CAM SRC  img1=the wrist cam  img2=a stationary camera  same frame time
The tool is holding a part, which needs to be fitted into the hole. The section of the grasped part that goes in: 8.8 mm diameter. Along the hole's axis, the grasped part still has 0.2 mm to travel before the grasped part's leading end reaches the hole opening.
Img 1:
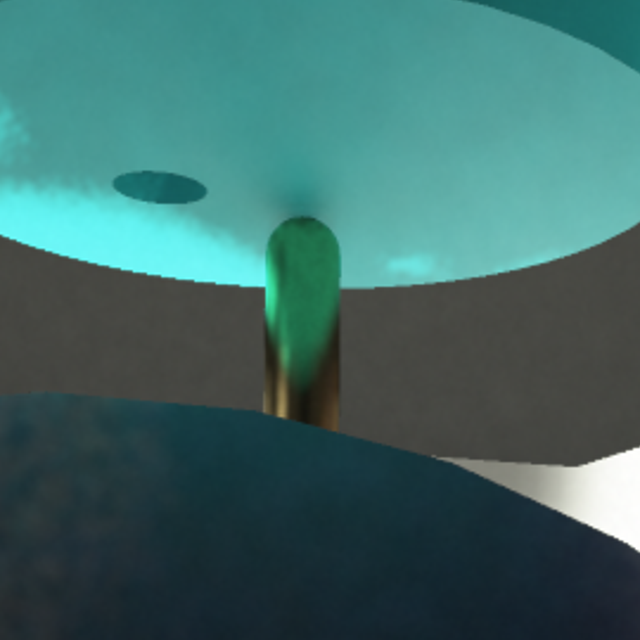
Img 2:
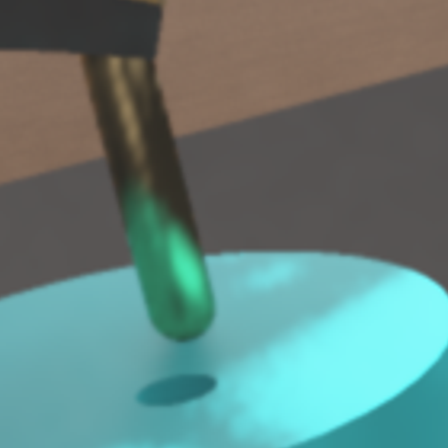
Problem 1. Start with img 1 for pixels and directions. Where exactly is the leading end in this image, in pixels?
[303, 219]
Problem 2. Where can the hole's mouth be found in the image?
[160, 188]
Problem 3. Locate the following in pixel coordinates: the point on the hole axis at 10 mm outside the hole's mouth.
[160, 281]
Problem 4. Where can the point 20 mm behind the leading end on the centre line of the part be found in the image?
[301, 387]
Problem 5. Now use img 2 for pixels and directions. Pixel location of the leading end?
[189, 338]
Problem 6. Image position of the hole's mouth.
[176, 389]
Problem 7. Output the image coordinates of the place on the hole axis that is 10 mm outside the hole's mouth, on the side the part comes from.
[160, 312]
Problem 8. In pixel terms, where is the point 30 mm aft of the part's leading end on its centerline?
[132, 117]
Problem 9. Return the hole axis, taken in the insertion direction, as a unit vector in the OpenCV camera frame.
[0.13, 0.94, 0.33]
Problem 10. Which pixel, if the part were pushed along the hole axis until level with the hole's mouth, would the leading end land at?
[190, 339]
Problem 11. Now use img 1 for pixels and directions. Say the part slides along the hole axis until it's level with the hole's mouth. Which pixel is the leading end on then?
[303, 217]
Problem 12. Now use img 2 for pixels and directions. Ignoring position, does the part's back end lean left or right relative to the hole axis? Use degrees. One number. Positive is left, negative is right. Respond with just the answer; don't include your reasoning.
+3
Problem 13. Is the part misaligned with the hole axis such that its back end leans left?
Yes
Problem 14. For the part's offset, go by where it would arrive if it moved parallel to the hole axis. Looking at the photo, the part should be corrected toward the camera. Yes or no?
Yes
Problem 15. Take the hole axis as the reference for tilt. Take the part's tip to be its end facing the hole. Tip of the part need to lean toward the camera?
Yes
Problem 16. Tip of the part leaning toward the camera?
No
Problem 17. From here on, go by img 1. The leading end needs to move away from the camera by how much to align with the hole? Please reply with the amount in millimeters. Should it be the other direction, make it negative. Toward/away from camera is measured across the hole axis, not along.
-6.9
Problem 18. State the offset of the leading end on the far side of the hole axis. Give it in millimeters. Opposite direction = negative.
+6.9
